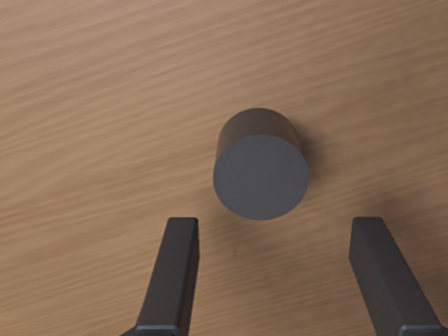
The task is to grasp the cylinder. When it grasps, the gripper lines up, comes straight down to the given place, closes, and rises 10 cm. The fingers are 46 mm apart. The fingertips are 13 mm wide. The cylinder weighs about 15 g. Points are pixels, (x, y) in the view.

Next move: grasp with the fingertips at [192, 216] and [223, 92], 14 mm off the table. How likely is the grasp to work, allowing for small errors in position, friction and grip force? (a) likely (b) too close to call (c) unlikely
c
